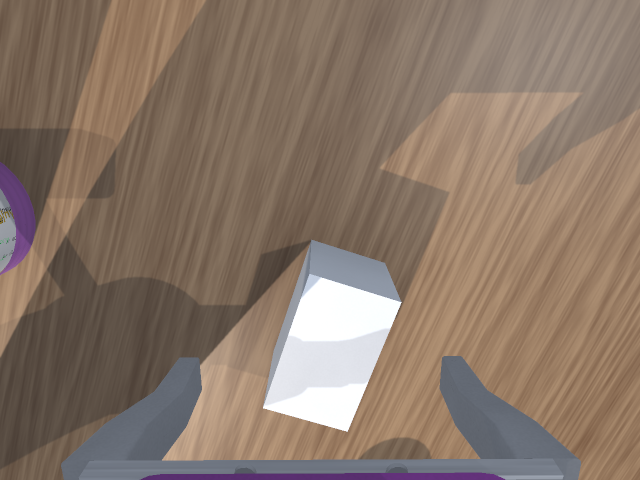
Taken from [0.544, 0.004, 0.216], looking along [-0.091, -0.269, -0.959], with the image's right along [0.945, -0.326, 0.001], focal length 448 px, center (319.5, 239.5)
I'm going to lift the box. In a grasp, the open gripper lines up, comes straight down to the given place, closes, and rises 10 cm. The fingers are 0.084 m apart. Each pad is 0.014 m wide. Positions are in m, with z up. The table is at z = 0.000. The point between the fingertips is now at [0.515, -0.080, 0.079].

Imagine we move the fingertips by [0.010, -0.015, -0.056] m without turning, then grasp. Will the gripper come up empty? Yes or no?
No

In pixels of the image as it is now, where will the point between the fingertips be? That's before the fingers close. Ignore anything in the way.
[350, 326]

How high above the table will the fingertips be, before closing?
0.023 m
